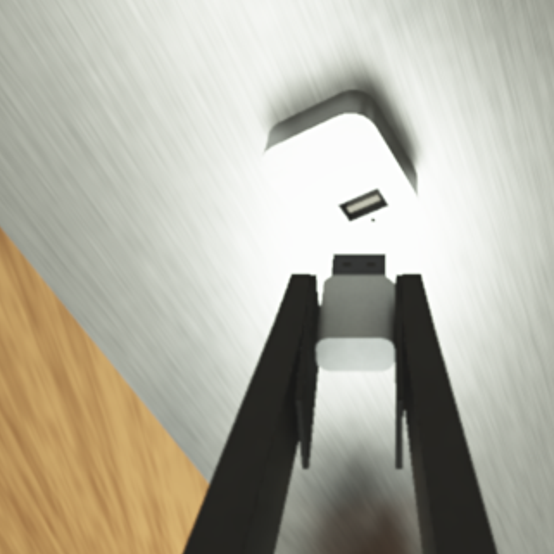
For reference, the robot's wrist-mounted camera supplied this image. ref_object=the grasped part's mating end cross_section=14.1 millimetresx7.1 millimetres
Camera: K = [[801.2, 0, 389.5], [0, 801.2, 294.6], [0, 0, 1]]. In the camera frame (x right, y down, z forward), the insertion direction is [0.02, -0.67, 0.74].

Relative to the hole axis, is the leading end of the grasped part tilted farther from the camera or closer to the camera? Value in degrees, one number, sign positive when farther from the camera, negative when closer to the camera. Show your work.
Leading end at (359, 263)
30 mm back along its center line: (356, 338)
If it were straight, that would be at (353, 345)
The difference has a component of 6.5 px closer to the camera
At about 3.02 px/mm, that's 6.5 / 3.02 = 2.2 mm
Its back end leans asin(2.2 / 30) = 4° that way, so its leading end points farther from the camera
=> 4

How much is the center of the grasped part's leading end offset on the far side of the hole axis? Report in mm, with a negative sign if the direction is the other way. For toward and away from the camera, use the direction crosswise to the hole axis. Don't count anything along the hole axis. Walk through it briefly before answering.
Leading end at (359, 263), hole at (363, 205)
Gap along the axis ≈ 51.6 mm
Pushed straight in, it lands at (368, 157)
Its miss has a component of 48.3 px closer to the camera
Scale that way ≈ 2.64 px/mm
Offset = 48.3 / 2.64 = 18.3 mm
=> -18.3

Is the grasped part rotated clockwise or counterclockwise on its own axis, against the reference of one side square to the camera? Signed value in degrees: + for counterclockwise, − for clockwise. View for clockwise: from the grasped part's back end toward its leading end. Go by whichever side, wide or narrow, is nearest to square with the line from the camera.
4

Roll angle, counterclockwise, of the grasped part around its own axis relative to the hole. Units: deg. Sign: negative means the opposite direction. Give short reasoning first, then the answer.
Across its leading end, its midline runs from (333, 263) to (386, 263)
Matched to the hole, that would run from (336, 273) to (383, 253)
So it's rolled about 28° clockwise
=> -28

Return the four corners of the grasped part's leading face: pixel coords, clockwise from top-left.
(332, 252), (386, 252), (386, 274), (333, 274)

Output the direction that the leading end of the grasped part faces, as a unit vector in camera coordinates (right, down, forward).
[0.00, -0.61, 0.79]

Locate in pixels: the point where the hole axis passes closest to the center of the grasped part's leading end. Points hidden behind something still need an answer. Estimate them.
(354, 314)
